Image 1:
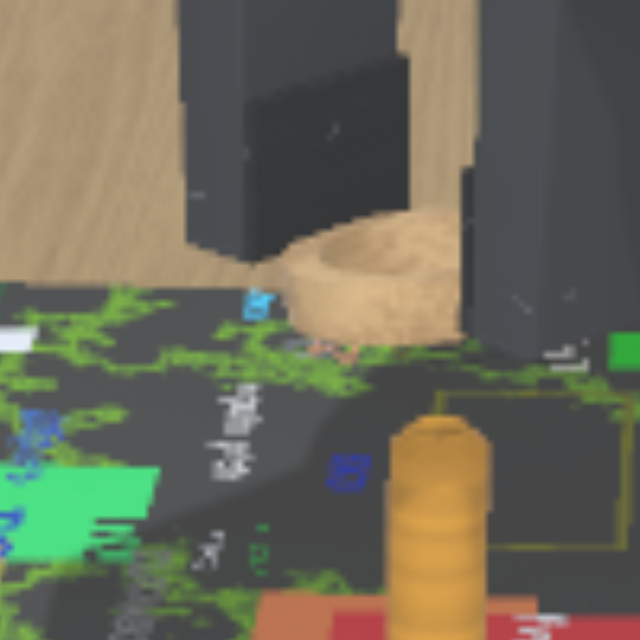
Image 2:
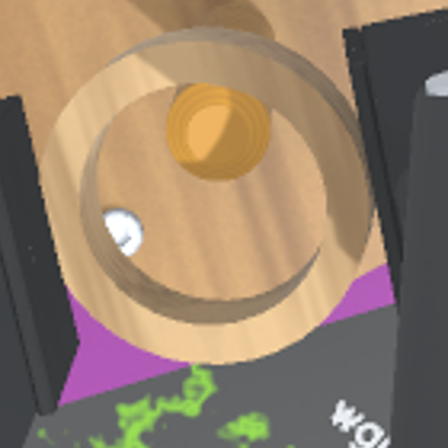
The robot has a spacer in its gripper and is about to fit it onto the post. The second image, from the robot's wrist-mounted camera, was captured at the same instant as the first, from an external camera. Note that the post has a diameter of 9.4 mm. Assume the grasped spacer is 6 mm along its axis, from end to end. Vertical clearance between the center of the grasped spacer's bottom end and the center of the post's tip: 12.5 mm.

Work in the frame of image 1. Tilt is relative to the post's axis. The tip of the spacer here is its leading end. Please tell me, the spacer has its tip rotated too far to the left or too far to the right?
Too far to the right.

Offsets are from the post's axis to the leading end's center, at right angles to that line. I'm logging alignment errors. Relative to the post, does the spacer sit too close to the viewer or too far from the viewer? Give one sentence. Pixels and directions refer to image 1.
It sits too close to the viewer.

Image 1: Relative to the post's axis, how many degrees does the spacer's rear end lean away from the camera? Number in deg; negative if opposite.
+5.0

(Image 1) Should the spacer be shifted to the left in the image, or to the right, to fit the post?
It should be shifted to the right.

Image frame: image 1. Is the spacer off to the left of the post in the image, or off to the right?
It's off to the left.
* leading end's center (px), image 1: (430, 306)
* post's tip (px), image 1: (439, 426)
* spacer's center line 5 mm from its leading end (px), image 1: (425, 254)
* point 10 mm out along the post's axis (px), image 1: (441, 326)
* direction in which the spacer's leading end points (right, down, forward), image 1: [0.08, 0.97, 0.23]
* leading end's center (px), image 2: (215, 185)
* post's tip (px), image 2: (217, 135)
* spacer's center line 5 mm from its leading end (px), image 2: (204, 203)
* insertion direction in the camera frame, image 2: [0.00, -0.21, 0.98]
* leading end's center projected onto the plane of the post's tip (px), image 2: (221, 151)
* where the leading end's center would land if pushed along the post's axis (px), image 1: (428, 430)

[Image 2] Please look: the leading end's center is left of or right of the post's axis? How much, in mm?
0.3 mm right
